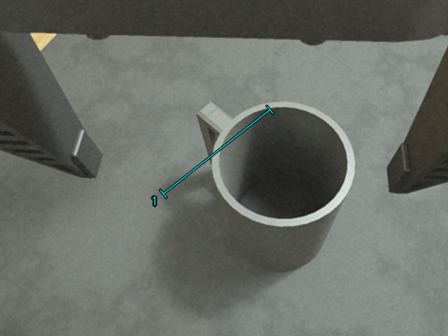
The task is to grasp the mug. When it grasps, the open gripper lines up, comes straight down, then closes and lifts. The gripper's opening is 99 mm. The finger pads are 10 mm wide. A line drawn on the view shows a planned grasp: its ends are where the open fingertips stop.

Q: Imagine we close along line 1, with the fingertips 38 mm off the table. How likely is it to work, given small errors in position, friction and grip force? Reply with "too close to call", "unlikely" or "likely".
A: likely
